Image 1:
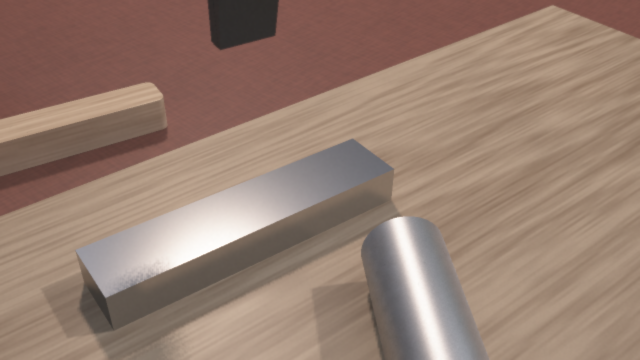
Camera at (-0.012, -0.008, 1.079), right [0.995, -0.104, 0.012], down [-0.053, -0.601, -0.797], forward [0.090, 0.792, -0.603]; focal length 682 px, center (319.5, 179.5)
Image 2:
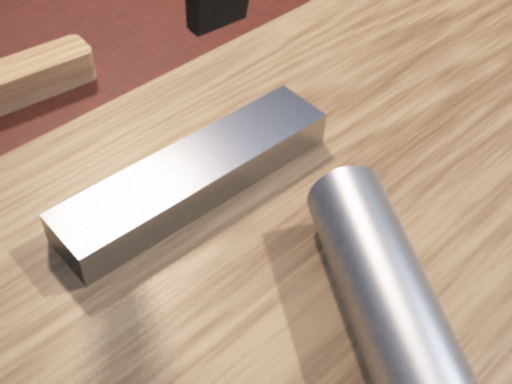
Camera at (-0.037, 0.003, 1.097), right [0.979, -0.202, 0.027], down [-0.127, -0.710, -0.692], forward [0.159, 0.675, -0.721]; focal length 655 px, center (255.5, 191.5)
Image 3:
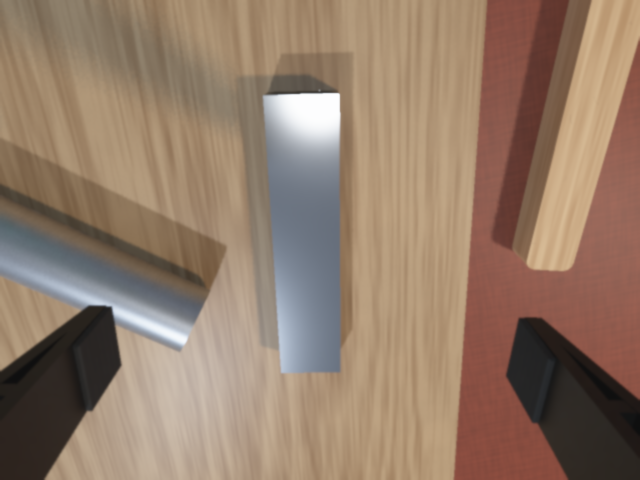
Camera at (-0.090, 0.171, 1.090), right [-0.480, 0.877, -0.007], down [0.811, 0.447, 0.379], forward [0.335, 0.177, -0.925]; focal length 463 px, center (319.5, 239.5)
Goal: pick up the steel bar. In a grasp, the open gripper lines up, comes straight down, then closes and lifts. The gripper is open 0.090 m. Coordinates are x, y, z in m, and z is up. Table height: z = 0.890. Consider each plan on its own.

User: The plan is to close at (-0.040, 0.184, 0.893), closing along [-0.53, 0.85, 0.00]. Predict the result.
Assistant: It's held firmly, and lifts cleanly.

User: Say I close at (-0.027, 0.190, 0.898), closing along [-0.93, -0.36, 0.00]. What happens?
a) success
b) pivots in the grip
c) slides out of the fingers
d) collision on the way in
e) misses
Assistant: d

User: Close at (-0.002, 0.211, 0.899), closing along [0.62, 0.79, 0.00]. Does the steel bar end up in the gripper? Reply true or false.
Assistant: false

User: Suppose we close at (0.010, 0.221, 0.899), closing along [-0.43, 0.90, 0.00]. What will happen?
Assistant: A finger hits the solid steel rod on the way in.

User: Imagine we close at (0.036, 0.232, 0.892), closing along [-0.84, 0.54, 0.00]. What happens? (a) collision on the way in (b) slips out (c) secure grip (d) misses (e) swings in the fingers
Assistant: e
